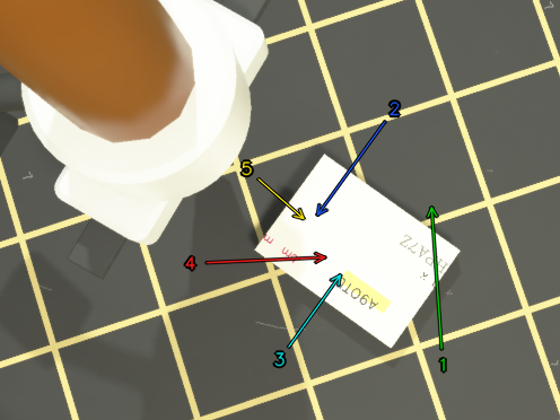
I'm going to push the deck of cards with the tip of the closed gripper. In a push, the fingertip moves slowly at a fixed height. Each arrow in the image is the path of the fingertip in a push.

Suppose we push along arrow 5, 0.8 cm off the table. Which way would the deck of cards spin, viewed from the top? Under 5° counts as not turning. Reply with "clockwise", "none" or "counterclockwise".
none
